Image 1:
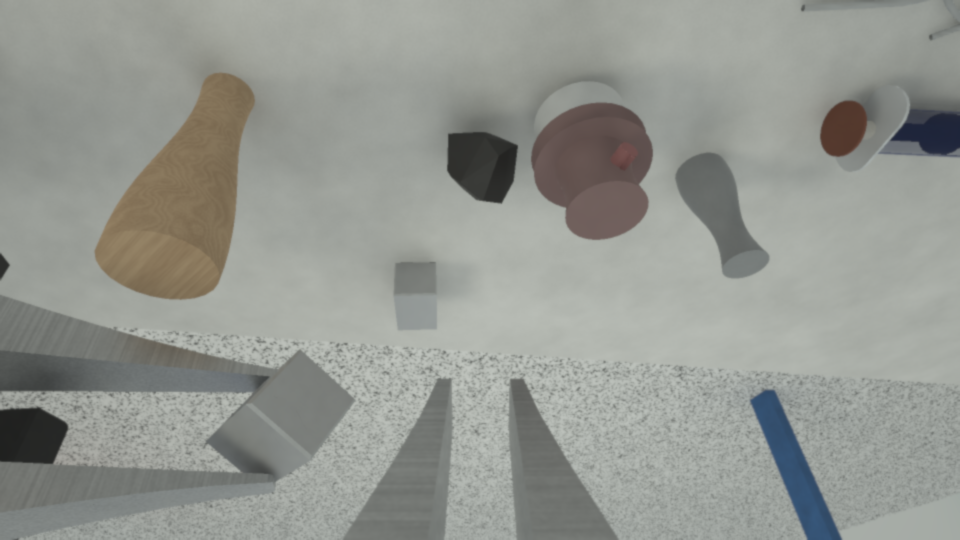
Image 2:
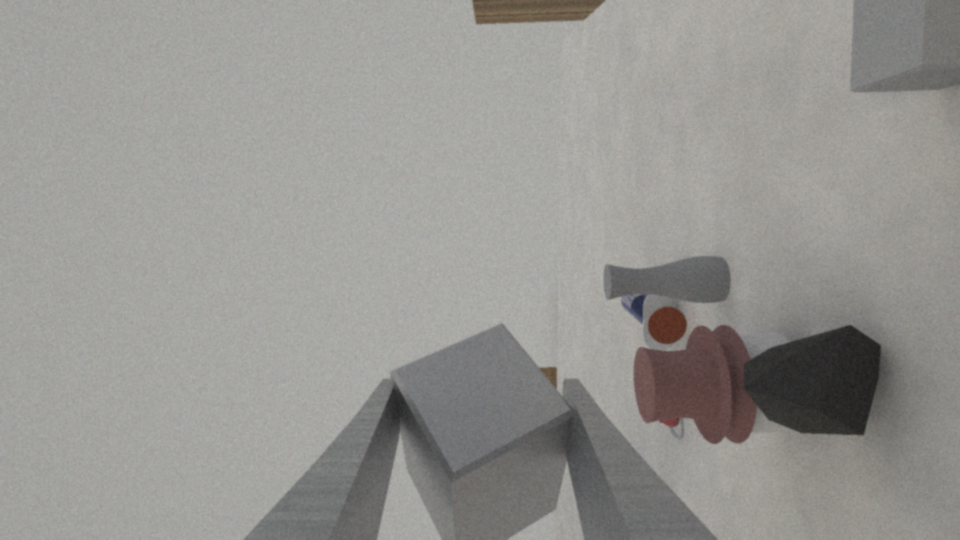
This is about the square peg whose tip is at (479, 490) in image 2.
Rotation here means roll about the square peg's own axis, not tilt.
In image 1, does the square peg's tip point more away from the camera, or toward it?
Toward
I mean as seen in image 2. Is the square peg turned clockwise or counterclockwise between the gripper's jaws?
Counterclockwise
